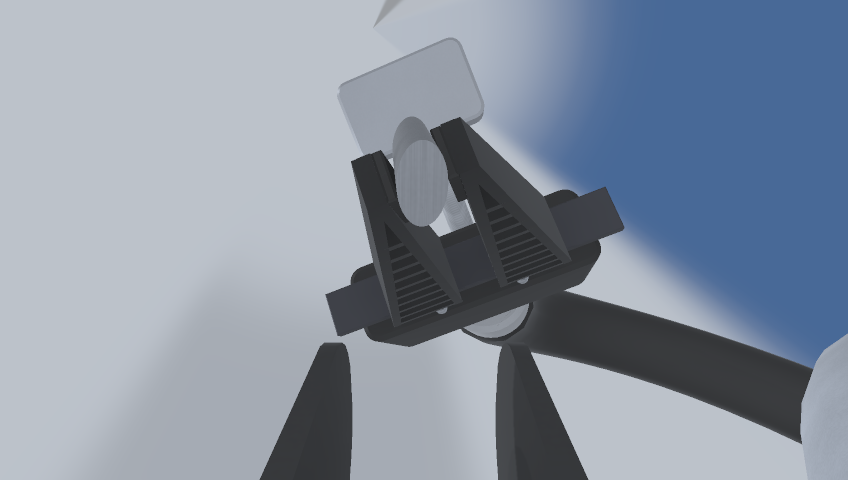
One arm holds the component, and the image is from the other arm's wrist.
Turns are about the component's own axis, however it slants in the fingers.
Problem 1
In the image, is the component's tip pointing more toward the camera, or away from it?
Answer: toward
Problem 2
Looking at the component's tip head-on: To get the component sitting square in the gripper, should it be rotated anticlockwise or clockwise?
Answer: anticlockwise
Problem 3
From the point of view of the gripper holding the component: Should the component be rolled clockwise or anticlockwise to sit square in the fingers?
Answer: clockwise
